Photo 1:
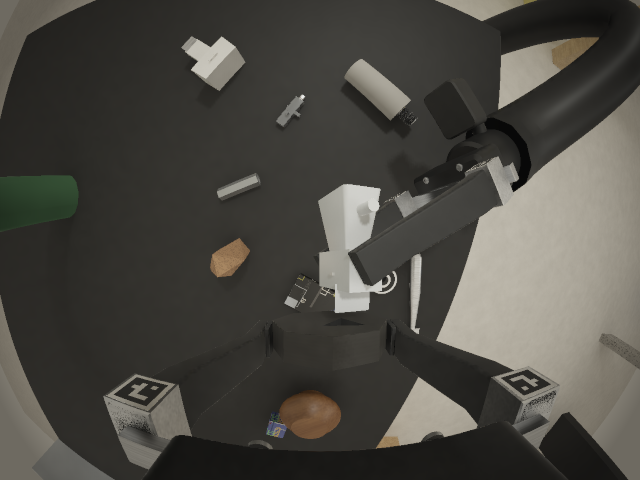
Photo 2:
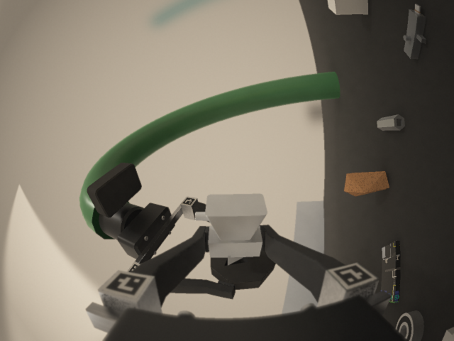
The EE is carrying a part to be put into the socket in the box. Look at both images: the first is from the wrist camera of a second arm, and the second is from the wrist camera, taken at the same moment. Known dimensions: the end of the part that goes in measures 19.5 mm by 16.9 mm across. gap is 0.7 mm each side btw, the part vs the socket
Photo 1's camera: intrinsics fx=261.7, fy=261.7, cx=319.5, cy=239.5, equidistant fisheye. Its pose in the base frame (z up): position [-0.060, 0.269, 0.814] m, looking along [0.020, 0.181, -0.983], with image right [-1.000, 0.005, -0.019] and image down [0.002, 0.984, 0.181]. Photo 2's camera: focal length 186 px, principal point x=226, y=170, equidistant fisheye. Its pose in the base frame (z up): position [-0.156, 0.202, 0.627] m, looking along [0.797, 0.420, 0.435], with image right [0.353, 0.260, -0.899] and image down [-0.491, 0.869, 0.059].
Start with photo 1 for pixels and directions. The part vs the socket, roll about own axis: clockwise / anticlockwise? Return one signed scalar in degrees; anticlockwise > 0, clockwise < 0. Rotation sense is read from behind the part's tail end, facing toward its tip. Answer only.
20
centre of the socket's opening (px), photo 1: x=343, y=322
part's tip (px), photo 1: x=347, y=309
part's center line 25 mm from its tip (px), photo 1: x=347, y=262
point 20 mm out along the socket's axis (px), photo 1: x=343, y=285
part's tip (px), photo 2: x=234, y=255
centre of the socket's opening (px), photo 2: x=235, y=258
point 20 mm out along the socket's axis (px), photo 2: x=235, y=245
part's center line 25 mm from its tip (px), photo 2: x=234, y=238
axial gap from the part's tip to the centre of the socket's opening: 0.70 cm
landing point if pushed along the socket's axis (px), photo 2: x=234, y=260
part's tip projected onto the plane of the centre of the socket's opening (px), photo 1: x=347, y=322
